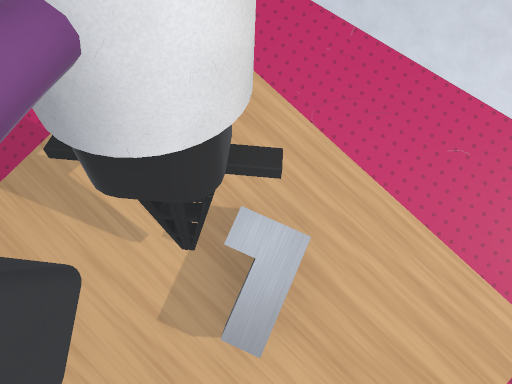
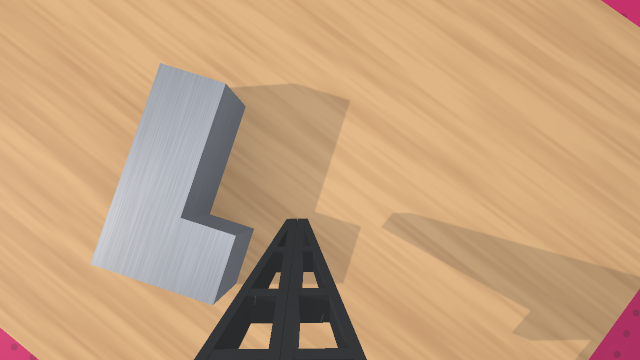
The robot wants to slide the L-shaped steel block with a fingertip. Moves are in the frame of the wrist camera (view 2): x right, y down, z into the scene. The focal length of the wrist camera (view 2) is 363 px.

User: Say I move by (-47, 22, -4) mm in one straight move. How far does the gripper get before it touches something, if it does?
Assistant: About 21 mm

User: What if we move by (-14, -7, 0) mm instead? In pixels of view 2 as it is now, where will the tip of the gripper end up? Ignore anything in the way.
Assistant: (257, 205)

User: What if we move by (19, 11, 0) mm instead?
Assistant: (352, 260)
